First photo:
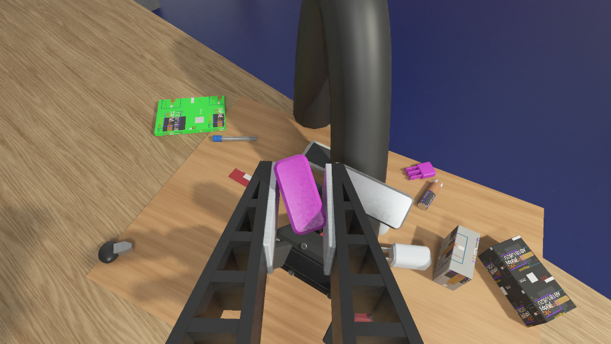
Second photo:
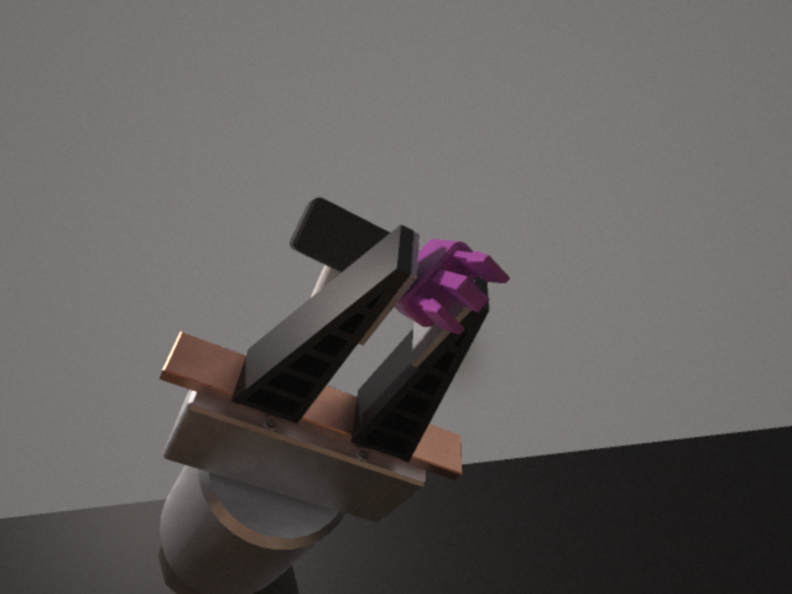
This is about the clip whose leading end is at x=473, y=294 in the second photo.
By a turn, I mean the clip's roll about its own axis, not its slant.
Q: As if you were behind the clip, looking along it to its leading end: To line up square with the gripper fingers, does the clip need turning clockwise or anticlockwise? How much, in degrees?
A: Clockwise, 20°
